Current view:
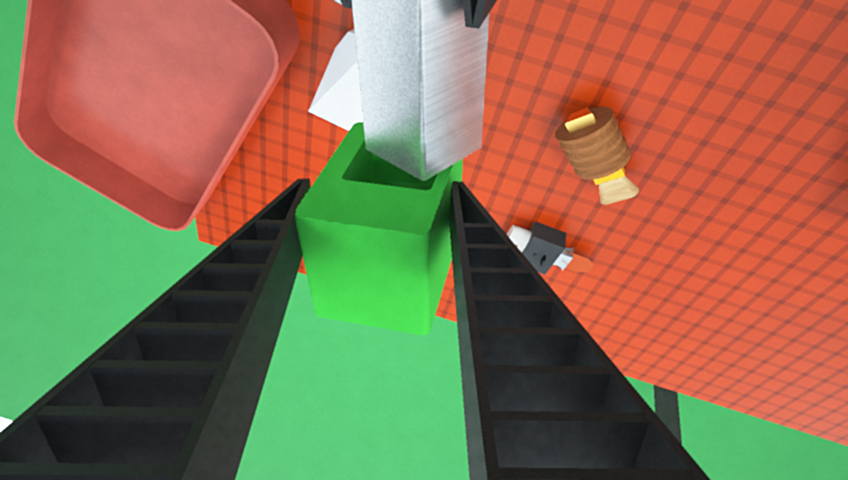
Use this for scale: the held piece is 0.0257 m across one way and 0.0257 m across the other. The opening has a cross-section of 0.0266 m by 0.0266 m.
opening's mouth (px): (397, 160)
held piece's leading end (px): (423, 150)
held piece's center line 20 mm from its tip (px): (422, 89)
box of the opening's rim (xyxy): [340, 133, 449, 191]
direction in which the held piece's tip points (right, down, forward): [0.01, 0.76, 0.65]

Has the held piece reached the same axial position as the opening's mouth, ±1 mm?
yes
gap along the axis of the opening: 0 mm
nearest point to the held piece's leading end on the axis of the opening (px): (397, 159)
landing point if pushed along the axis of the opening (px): (423, 150)
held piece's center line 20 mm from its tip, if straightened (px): (422, 89)

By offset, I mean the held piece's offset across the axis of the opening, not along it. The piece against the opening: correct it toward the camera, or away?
toward the camera

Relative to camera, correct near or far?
Near

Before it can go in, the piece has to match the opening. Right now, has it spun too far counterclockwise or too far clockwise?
clockwise

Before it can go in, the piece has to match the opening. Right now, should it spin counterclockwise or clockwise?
counterclockwise

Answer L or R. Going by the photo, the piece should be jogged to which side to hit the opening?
L

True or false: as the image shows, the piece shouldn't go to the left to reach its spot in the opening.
False
